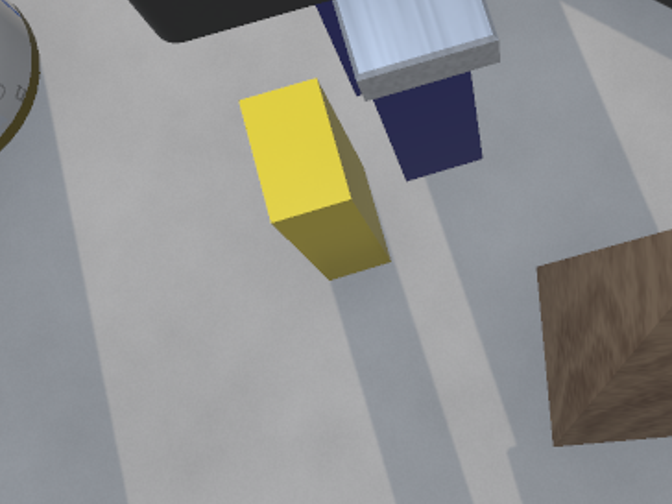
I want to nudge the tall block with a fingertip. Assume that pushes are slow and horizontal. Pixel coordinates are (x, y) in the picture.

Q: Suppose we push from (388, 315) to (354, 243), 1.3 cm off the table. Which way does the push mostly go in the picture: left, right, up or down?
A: up

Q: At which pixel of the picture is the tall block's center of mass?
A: (323, 190)

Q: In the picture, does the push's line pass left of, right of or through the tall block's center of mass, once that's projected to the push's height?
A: Through it

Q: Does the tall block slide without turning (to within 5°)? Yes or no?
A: Yes
